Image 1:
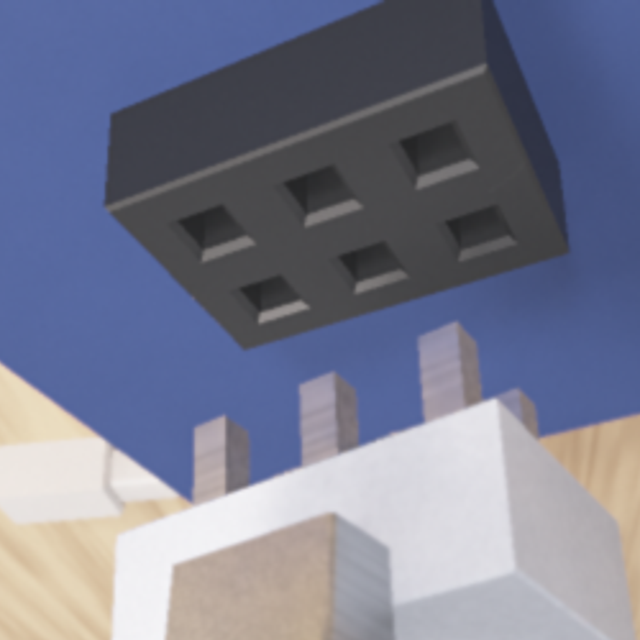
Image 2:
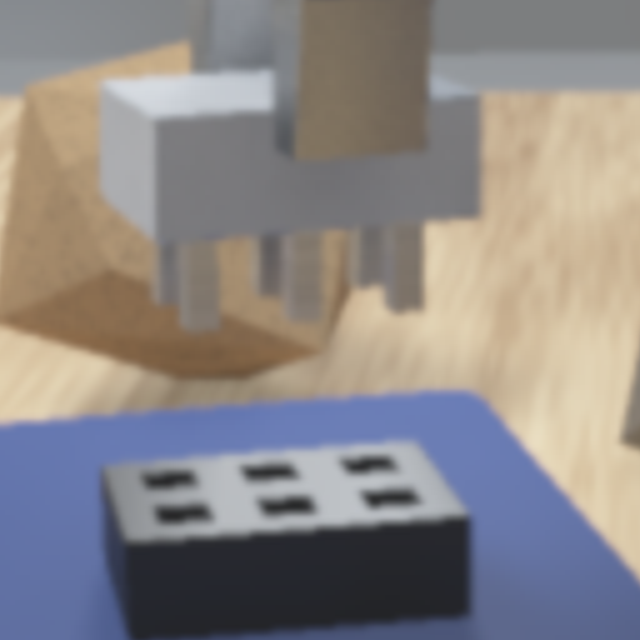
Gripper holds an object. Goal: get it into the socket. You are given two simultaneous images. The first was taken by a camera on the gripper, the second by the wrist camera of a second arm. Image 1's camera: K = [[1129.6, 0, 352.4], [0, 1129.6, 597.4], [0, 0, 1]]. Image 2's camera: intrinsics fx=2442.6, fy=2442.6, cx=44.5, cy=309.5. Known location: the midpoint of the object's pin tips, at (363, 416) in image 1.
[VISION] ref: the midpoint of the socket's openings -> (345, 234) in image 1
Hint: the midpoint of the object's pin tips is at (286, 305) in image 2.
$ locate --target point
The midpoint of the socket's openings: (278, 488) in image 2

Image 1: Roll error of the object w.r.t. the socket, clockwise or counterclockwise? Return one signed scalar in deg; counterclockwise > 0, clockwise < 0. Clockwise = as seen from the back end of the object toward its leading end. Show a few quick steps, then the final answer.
Across its leading end, its midline runs from (245, 461) to (498, 366)
Matched to the socket, that would run from (235, 453) to (506, 376)
So it's rolled about 8° counterclockwise
Final answer: +8
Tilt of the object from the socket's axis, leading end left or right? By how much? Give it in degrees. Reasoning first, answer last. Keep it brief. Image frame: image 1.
Leading end at (363, 416)
10 mm back along its center line: (369, 512)
If it were straight, that would be at (367, 513)
The difference has a component of 2.1 px right
At about 11.16 px/mm, that's 2.1 / 11.16 = 0.2 mm
Its back end leans asin(0.2 / 10) = 1° that way, so its leading end points left
Final answer: 1 degree left
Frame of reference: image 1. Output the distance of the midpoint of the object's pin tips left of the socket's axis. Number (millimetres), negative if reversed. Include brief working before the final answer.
Leading end at (363, 416), socket at (345, 234)
Gap along the axis ≈ 21.9 mm
Pushed straight in, it lands at (357, 226)
Its miss has a component of 12.7 px right
Scale that way ≈ 9.94 px/mm
Offset = 12.7 / 9.94 = 1.3 mm
Final answer: -1.3
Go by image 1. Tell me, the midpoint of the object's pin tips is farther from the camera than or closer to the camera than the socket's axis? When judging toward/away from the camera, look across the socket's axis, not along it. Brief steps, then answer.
Image 1: leading end at (363, 416), socket at (345, 234)
Image 2: leading end at (286, 305), socket at (278, 488)
Let g be the gap along the axis, d the offset away from image 1's camera, and s the offset to the right in image 1
s ≈ 1.3 mm
In image 1 it looks 16.2 mm out along the axis: 0.77 g + 0.64 d = 16.2
In image 2 it looks 20.9 mm out along the axis: 0.94 g - 0.32 d - 0.08 s = 20.9
Solving: g = 22.0 mm, d = -1.1 mm
Final answer: closer
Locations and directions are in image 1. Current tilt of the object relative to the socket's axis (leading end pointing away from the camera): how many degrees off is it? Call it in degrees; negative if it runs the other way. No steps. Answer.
+1
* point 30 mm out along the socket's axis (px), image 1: (352, 500)
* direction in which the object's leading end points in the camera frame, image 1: [-0.04, -0.92, 0.39]
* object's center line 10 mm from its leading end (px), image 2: (285, 220)
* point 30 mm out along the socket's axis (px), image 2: (271, 238)
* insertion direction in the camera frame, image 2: [0.05, 0.96, 0.26]
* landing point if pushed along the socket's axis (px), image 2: (291, 486)
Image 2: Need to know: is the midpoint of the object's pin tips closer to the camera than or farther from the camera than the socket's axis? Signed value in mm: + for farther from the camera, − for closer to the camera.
+0.7
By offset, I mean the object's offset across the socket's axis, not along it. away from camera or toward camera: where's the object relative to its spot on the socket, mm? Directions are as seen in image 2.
away from camera, 0.7 mm
